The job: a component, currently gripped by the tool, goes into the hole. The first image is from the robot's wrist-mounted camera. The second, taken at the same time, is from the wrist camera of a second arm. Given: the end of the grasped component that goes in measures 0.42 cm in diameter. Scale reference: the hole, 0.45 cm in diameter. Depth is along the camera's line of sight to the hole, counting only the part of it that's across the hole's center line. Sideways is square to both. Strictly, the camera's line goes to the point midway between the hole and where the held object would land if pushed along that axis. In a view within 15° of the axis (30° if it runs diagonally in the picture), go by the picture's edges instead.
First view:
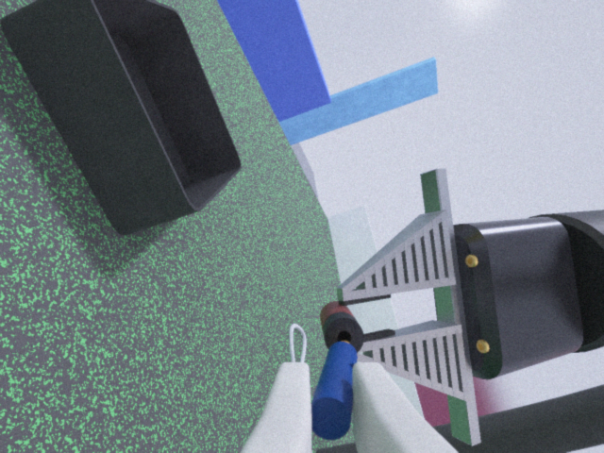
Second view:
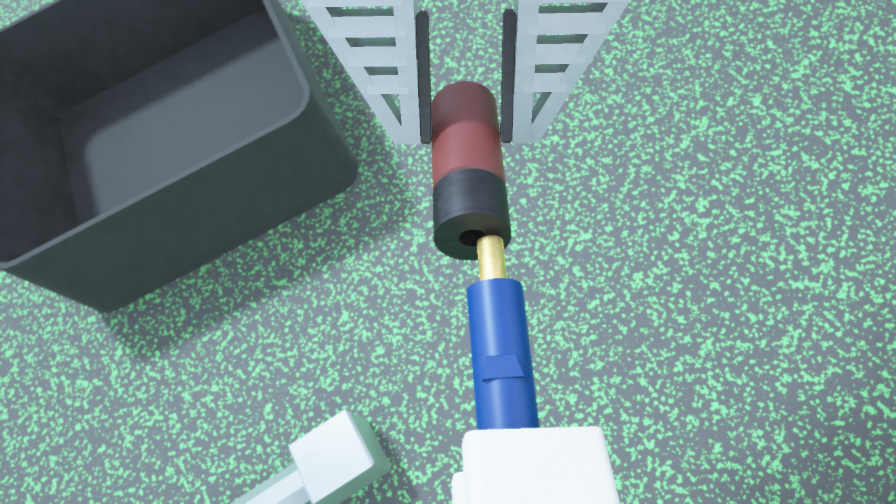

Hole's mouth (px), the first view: (344, 337)
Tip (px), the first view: (344, 347)
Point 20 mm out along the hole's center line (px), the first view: (352, 357)
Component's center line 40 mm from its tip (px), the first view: (331, 408)
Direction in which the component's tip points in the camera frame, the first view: [0.18, -0.01, 0.98]
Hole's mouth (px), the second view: (472, 237)
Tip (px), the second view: (489, 241)
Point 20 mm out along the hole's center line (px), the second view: (480, 349)
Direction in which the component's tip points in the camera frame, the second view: [-0.06, -0.90, 0.44]
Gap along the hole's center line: 0.5 mm
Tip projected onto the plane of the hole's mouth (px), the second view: (489, 238)
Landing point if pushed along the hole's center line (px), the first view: (344, 346)

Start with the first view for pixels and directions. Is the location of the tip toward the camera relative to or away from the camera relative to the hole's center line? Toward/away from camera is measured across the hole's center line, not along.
Away

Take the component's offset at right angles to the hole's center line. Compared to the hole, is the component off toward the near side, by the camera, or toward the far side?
Toward the far side, 2.6 mm.

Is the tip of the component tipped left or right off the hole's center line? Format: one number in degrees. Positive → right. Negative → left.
10

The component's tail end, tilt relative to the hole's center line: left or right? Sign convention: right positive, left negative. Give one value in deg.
-10

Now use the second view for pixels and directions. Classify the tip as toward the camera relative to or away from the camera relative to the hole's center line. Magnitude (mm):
Away, 0.5 mm

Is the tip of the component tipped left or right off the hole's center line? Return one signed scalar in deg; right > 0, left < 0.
-1
